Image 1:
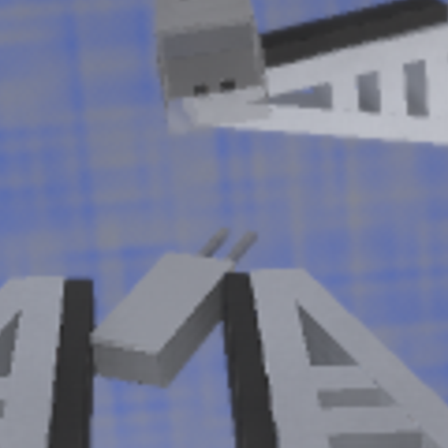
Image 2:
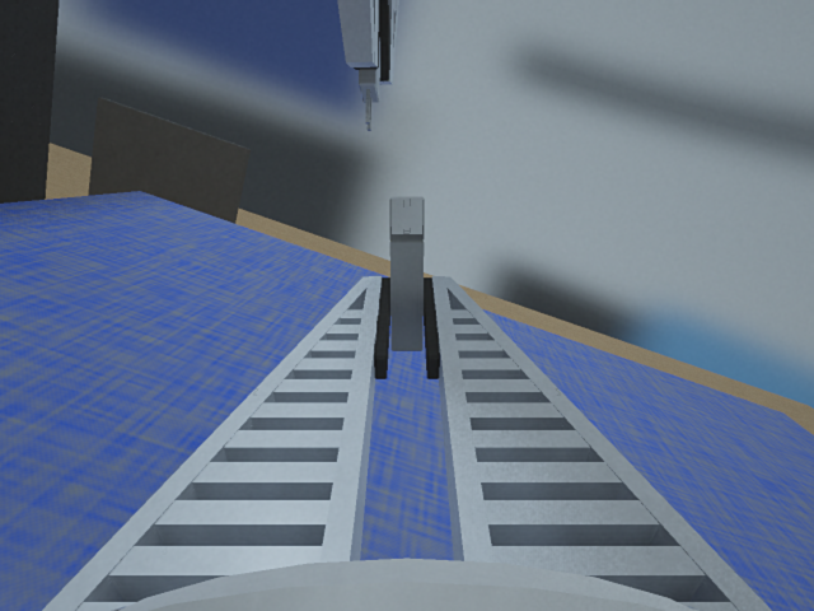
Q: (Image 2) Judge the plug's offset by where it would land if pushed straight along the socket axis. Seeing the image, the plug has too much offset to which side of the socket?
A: The left
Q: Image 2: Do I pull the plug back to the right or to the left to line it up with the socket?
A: right
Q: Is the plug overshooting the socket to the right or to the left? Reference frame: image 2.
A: left
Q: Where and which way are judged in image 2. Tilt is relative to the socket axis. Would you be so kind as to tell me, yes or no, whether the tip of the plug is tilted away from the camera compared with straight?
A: No
